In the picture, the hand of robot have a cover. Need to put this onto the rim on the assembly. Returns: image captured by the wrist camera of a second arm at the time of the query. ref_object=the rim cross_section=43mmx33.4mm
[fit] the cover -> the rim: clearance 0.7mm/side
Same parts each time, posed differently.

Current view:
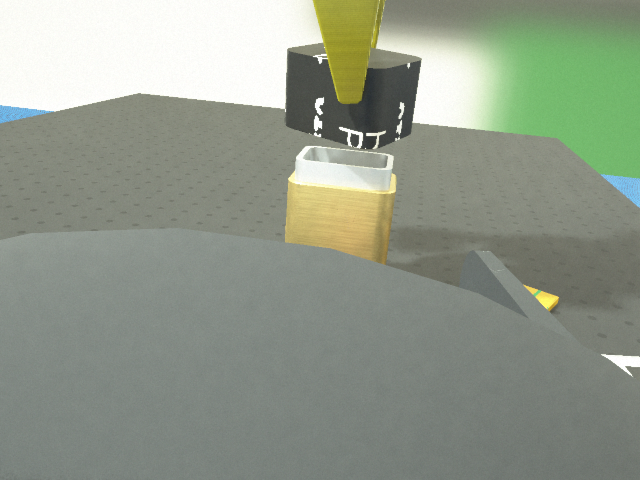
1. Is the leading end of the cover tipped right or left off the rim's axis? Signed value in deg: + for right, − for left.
0
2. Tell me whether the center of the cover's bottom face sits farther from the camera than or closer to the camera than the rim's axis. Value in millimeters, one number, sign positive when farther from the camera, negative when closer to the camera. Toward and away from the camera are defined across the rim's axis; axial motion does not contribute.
-3.4
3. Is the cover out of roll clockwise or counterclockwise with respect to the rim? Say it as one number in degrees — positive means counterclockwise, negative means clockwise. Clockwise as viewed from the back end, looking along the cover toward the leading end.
-29
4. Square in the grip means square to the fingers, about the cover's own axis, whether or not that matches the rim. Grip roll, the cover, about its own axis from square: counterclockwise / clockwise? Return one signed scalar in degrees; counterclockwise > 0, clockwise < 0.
-29
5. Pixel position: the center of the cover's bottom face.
[347, 128]
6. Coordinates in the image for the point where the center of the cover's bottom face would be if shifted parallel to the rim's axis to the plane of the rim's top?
[344, 158]

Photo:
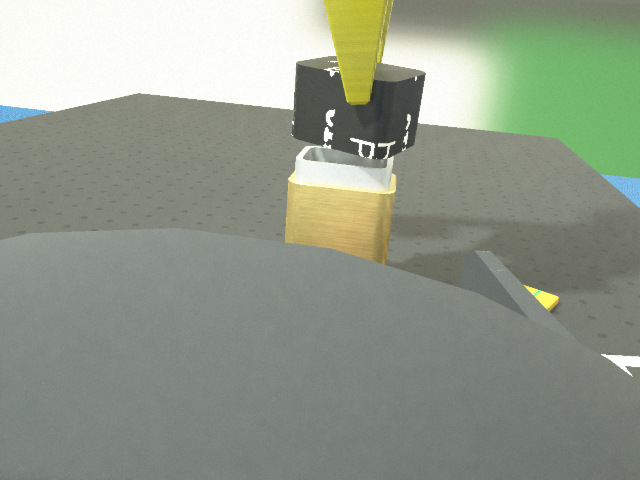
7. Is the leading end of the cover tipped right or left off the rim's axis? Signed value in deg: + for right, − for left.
-1
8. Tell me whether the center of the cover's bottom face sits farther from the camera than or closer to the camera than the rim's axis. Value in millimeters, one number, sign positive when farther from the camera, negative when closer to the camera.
1.6
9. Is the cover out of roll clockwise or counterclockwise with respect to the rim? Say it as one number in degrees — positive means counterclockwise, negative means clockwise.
-24
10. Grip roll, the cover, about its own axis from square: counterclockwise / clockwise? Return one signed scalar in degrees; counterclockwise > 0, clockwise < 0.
-24
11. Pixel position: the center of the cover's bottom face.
[353, 139]
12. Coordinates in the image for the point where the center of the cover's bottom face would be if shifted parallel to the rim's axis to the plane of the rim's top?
[351, 156]

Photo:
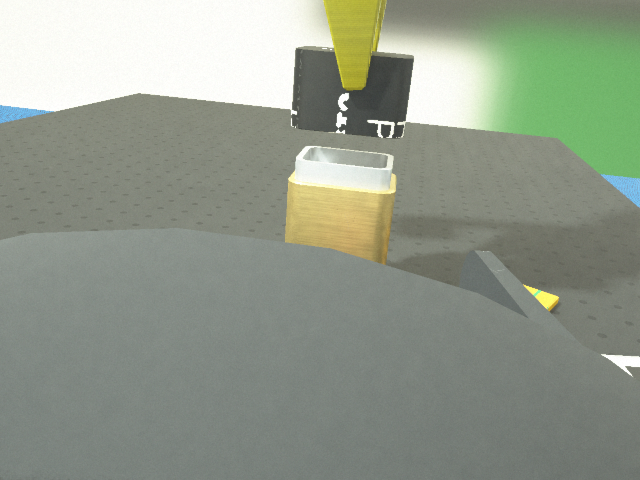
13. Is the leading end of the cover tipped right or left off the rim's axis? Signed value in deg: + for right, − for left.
0
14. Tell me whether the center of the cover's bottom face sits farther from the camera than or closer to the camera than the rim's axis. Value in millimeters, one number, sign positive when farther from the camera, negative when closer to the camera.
0.0
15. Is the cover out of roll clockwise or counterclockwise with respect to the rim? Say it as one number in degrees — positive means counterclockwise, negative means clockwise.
0
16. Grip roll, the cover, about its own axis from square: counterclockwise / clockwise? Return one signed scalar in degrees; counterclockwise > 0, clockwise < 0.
0
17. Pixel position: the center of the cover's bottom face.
[349, 126]
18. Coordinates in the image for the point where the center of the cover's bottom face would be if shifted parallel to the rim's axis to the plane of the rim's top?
[346, 157]
